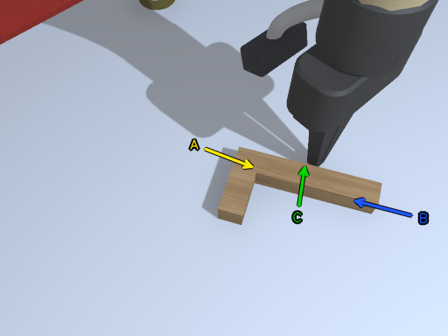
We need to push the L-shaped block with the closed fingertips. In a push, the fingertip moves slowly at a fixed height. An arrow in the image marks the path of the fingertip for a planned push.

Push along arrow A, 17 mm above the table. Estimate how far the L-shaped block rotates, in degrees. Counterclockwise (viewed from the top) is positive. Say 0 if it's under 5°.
0
